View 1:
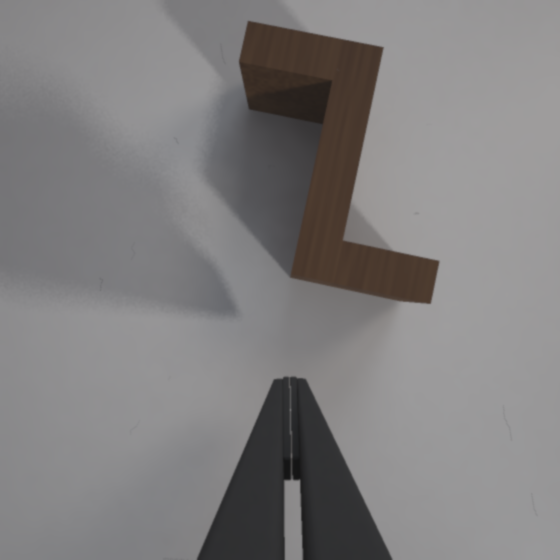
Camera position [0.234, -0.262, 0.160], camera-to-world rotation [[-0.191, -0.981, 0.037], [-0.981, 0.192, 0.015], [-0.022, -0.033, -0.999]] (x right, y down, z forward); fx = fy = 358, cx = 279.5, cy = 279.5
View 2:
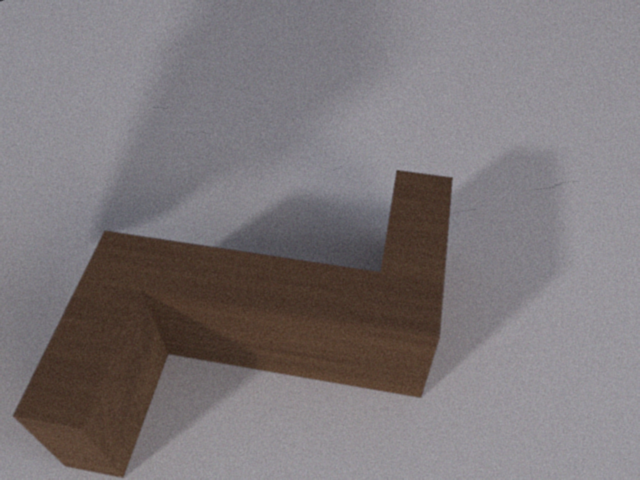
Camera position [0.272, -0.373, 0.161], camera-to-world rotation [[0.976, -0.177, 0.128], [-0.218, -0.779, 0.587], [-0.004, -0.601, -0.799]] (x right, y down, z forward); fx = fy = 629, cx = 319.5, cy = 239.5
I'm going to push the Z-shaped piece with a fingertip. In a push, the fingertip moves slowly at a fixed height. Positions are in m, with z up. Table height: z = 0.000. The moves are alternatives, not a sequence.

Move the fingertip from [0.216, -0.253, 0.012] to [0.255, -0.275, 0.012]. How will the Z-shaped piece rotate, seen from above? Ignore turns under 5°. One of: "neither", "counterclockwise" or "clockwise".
neither

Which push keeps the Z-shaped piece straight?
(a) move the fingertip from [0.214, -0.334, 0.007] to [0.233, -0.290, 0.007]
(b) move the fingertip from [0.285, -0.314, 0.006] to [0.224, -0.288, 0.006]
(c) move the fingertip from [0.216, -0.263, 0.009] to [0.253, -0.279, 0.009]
(c)

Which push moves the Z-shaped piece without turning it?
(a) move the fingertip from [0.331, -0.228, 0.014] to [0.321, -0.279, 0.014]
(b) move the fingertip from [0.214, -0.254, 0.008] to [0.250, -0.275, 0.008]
(b)
